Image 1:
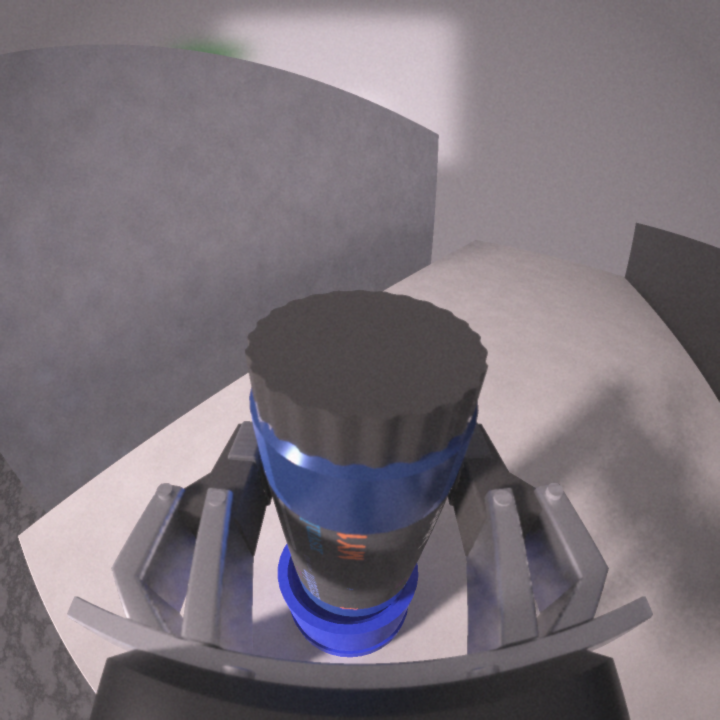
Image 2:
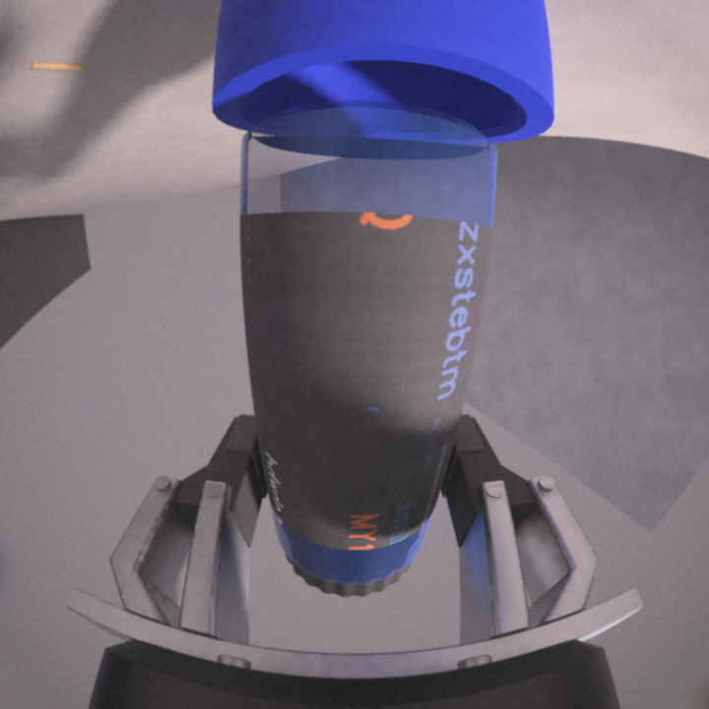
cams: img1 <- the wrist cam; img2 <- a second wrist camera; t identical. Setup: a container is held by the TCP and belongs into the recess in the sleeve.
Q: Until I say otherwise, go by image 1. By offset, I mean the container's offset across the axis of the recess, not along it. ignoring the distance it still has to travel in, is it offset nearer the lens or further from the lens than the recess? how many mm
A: nearer the lens, 2 mm
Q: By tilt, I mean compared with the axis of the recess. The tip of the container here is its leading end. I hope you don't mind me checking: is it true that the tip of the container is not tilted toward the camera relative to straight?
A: Yes
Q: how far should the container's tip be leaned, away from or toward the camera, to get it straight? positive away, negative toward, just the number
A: -3.1°
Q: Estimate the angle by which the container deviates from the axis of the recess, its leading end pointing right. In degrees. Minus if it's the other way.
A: -1.3
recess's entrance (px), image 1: (347, 569)
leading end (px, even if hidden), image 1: (353, 567)
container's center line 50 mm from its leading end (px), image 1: (356, 522)
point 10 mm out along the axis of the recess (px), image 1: (347, 561)
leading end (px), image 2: (369, 139)
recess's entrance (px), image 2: (383, 114)
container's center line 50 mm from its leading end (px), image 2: (360, 348)
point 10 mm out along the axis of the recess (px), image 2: (382, 155)
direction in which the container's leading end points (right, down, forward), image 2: [0.04, -0.91, -0.40]
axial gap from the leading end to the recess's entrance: 6 mm
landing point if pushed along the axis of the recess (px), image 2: (370, 112)
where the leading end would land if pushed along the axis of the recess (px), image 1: (353, 571)
